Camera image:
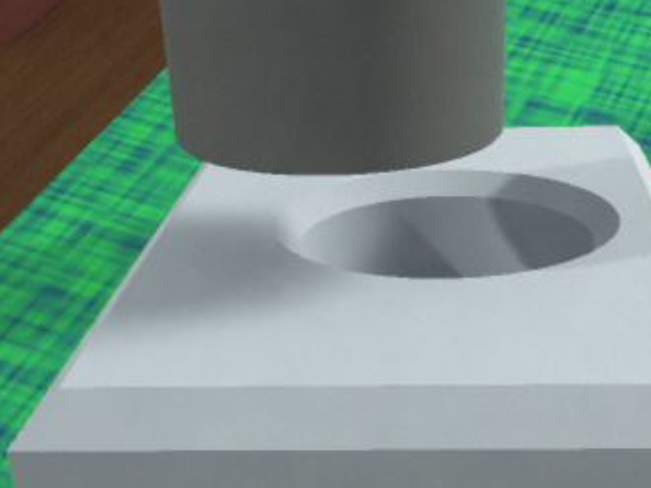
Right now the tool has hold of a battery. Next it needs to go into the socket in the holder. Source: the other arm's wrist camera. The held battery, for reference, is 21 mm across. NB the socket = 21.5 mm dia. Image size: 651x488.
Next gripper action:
Shift the battery 7.0 mm to the right and 5.7 mm away from the viewer. Then push it straight in.

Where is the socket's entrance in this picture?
[445, 217]

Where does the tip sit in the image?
[340, 134]

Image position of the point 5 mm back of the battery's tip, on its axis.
[336, 53]

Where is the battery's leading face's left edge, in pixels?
[178, 138]

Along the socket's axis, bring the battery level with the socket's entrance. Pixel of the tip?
[346, 246]

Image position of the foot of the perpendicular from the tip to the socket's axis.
[444, 110]

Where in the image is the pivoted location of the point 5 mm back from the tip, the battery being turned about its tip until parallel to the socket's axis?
[336, 53]
